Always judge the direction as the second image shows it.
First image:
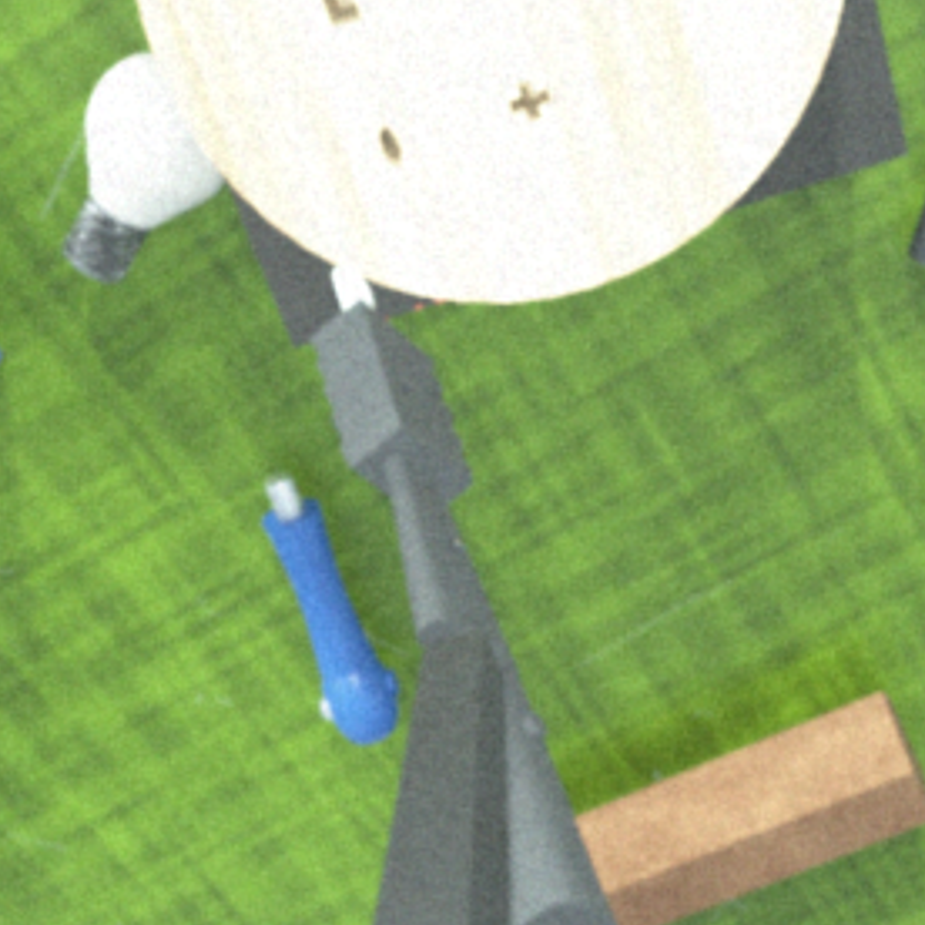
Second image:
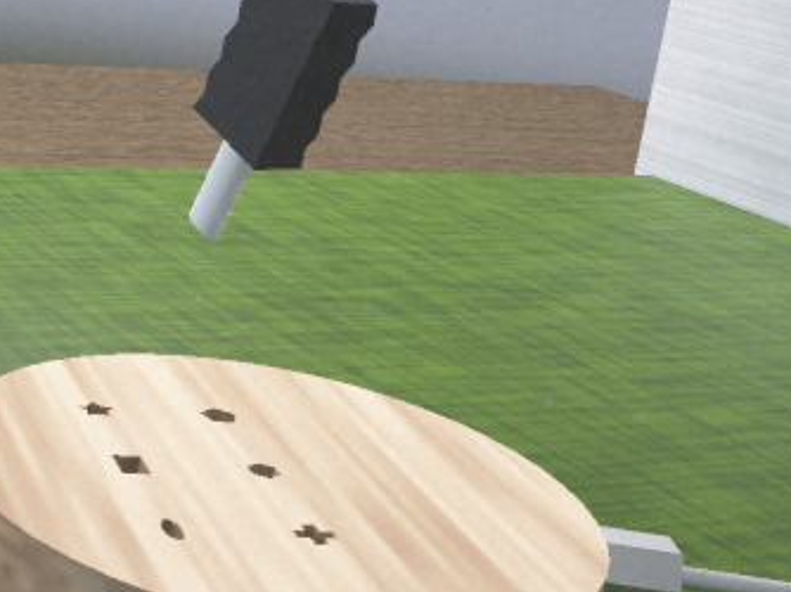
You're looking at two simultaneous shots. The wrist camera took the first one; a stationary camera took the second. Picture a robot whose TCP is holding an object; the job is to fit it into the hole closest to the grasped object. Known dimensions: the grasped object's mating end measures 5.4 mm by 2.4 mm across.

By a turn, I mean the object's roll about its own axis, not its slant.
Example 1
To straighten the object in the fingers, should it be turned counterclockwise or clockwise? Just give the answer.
clockwise

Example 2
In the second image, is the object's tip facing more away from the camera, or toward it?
away
